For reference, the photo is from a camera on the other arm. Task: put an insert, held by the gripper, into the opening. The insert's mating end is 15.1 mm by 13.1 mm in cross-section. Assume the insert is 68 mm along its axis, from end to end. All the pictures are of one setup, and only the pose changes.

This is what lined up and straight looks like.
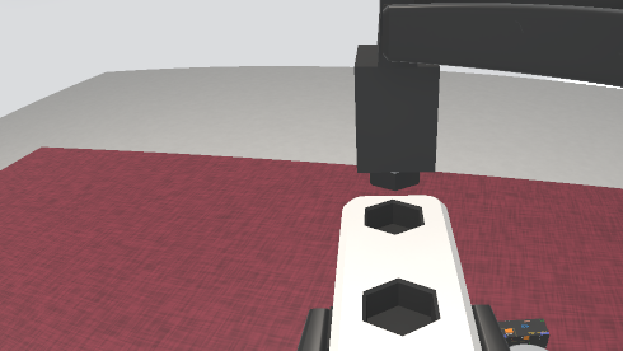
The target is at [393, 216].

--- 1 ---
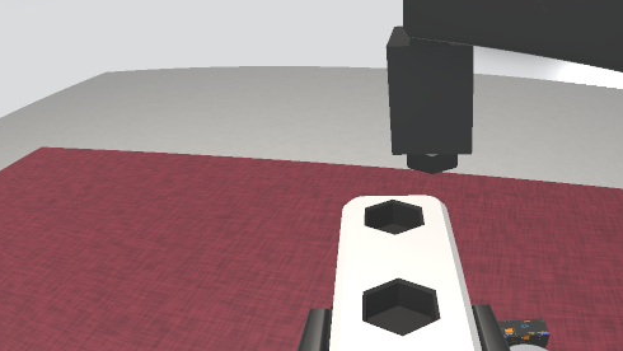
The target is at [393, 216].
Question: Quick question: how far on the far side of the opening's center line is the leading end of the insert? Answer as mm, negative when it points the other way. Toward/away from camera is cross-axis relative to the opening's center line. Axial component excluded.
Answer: 0.0

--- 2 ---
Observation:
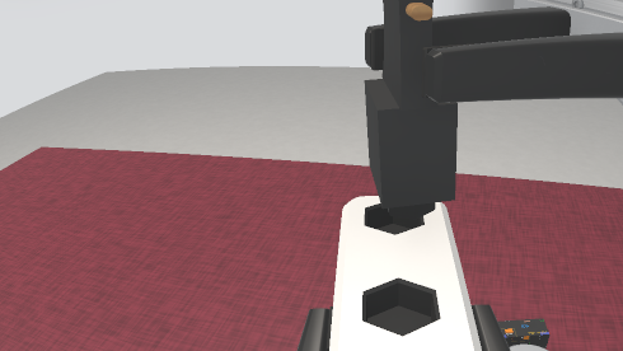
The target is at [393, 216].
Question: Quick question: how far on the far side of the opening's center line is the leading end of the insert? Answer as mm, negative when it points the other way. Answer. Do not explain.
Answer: 1.4

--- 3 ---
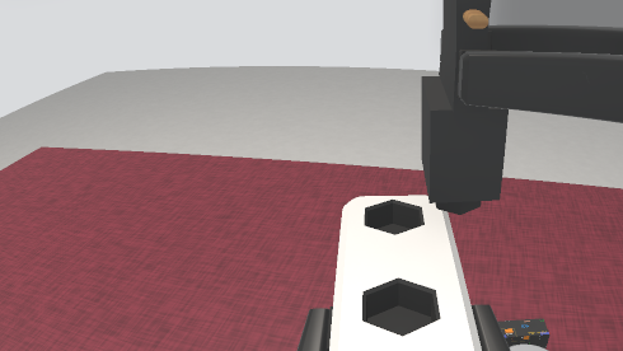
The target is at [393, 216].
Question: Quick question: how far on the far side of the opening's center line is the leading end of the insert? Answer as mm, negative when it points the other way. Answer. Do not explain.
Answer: 7.0

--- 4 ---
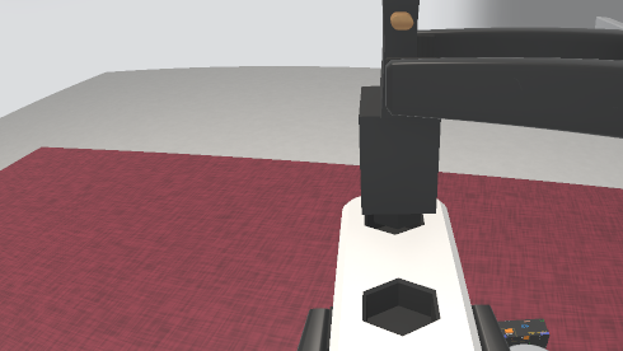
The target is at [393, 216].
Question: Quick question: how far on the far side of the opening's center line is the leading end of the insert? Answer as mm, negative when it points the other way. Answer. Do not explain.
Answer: 0.0

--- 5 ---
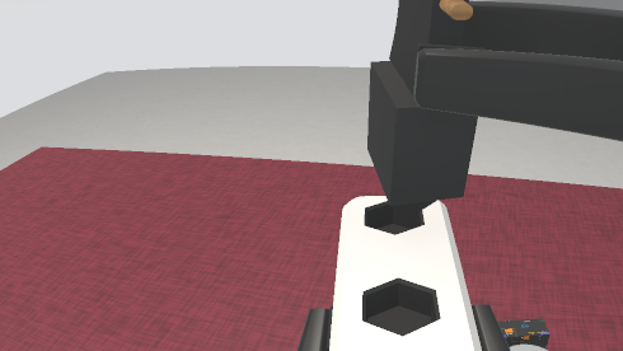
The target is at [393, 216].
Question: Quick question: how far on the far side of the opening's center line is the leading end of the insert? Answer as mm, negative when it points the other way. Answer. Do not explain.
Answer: -2.2

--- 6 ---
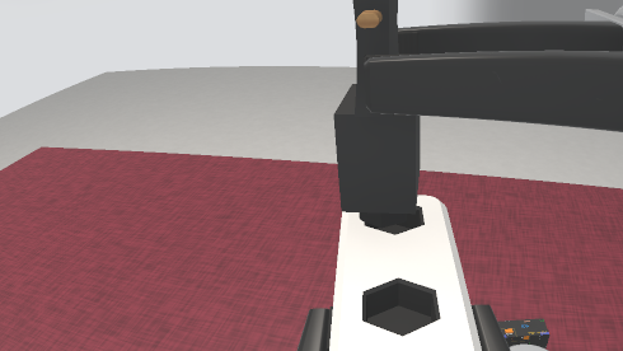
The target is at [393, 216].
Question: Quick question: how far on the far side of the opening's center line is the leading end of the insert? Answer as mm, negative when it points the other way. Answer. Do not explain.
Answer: -0.3

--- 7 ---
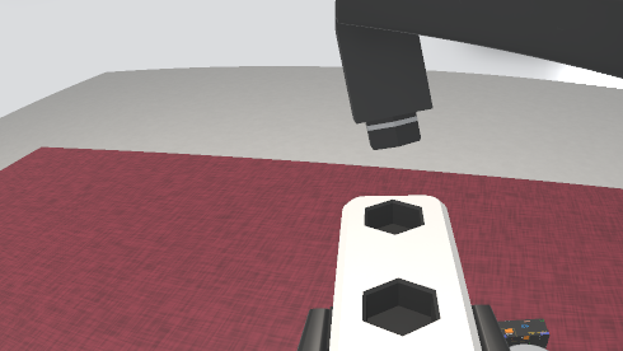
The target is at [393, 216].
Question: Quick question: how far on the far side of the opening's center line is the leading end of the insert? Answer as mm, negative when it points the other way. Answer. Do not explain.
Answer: 2.2
